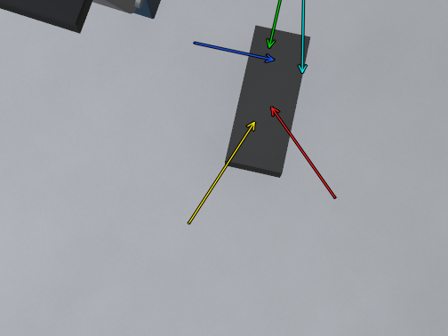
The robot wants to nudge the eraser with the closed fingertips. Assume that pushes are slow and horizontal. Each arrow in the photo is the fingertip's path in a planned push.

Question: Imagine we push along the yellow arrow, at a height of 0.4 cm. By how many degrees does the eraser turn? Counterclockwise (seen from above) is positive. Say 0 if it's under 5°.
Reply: 0
